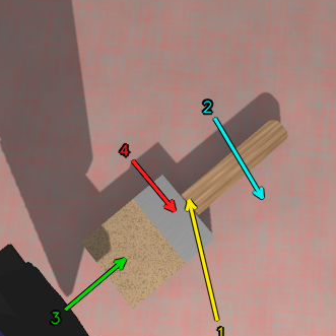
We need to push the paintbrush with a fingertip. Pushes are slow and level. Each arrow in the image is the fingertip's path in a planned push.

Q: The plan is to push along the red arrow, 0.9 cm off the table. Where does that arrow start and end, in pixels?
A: From (133, 161) to (173, 210)

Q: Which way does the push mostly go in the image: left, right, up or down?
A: down

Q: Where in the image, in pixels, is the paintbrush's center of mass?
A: (178, 214)

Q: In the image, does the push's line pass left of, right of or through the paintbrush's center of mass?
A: Through it

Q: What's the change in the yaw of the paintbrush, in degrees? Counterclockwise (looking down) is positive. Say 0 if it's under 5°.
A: 0
